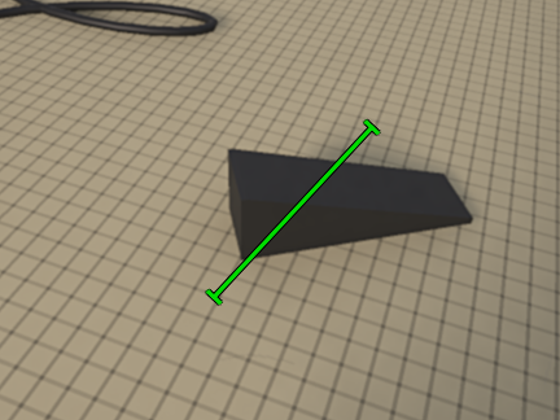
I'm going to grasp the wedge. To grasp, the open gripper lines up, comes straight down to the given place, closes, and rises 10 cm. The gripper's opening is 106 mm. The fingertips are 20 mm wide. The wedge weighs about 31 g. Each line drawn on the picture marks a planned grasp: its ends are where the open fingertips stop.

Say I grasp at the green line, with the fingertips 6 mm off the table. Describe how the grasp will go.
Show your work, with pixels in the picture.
Open fingertips: (213, 297) and (371, 127)
Way in: clear.
The fingers overlap it by 23 mm from their tips.
Width at the pads: 48 mm
Once gripped, the pads press on it about 5° from head-on.
Weight: about 31 g
Center of mass: (322, 201), 13 mm horizontally from the middle of where it's gripped
The pads can hold that.
Answer: It's held firmly, and lifts cleanly.
